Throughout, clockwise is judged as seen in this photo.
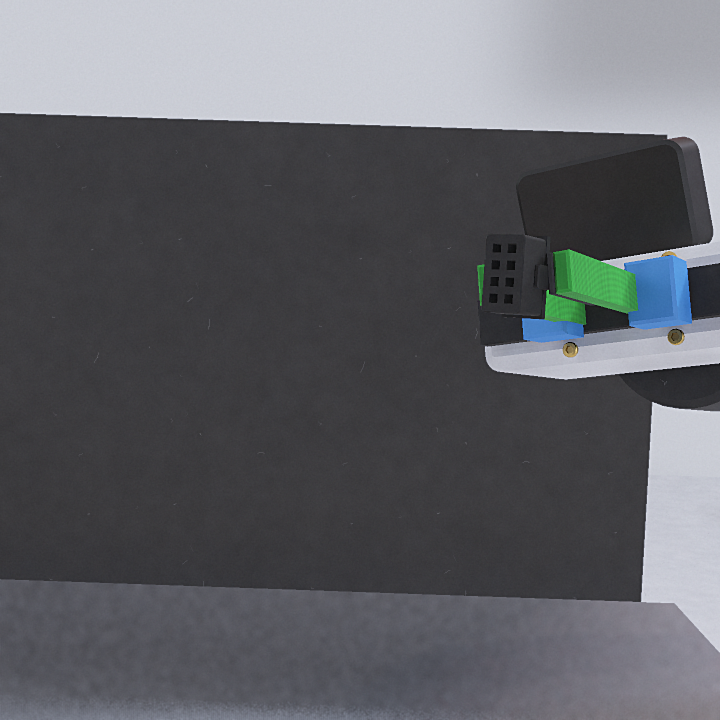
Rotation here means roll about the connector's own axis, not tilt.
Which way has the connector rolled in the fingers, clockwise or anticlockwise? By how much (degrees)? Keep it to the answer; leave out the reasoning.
10.5 deg clockwise
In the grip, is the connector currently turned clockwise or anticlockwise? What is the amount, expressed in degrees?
10.5 deg clockwise
